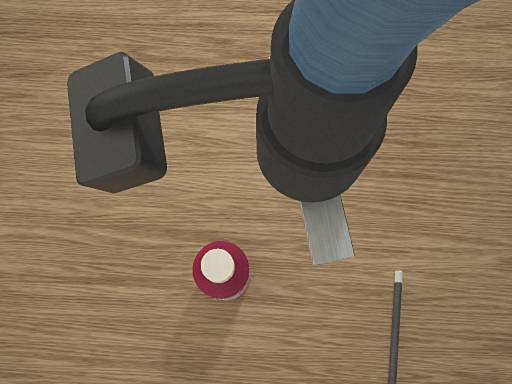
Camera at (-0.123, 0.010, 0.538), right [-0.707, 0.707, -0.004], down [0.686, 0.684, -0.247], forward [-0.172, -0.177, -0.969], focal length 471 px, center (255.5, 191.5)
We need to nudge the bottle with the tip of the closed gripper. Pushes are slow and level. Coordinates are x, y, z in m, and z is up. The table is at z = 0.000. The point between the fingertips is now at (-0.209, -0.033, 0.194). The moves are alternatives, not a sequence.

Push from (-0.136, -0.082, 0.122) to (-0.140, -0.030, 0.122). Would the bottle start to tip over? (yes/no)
yes

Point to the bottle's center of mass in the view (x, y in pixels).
(223, 272)

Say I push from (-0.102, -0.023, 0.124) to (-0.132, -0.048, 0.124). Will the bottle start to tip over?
Yes.
